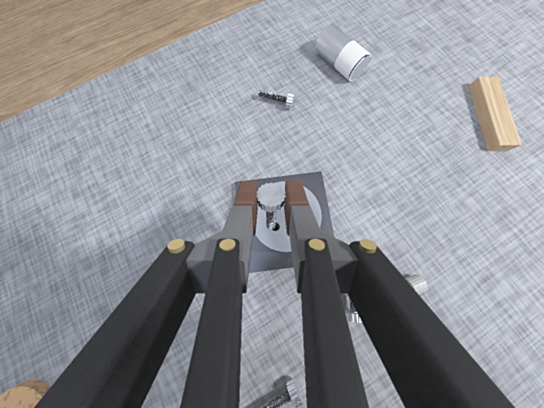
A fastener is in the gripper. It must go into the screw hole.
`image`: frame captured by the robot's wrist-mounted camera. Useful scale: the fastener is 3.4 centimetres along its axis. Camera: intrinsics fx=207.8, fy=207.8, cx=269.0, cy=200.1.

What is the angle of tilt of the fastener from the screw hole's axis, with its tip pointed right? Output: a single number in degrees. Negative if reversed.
-1

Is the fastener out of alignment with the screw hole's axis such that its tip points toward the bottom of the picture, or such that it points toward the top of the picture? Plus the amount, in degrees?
19° down

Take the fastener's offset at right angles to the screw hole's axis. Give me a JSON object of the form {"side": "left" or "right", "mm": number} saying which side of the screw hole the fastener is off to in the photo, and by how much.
{"side": "left", "mm": 3.0}

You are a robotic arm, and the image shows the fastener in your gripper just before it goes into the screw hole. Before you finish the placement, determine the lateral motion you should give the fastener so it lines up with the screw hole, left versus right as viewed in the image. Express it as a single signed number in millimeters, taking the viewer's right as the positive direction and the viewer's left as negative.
+3.0 mm

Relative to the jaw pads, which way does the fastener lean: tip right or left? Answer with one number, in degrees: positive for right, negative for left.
0
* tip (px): (270, 225)
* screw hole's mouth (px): (275, 226)
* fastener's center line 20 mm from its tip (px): (270, 209)
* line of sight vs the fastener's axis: 26°
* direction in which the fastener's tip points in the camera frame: [0.00, 0.54, 0.84]

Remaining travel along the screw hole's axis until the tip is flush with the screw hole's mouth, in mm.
Unclear when looking along the axis: roughly 13 to 29 mm. A side view would settle it.
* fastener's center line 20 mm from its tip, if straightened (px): (270, 220)
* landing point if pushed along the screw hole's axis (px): (271, 229)
